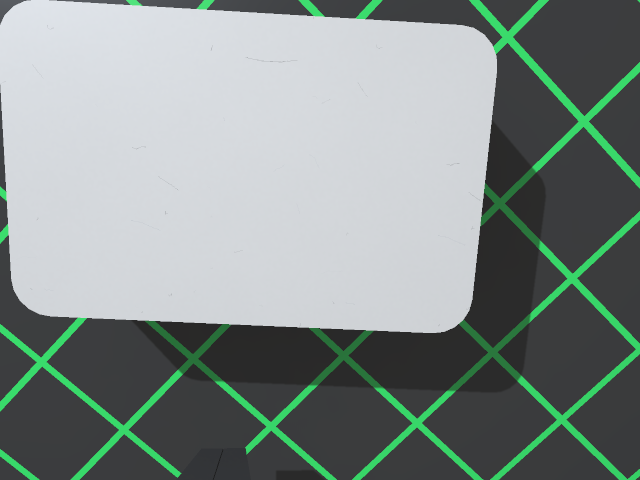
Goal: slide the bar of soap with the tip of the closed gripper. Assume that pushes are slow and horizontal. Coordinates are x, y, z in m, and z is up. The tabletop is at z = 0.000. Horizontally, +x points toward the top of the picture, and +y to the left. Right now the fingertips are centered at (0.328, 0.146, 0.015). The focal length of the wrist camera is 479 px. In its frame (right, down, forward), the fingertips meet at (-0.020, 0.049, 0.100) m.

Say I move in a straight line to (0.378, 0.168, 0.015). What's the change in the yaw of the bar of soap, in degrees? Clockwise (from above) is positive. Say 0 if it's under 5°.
22
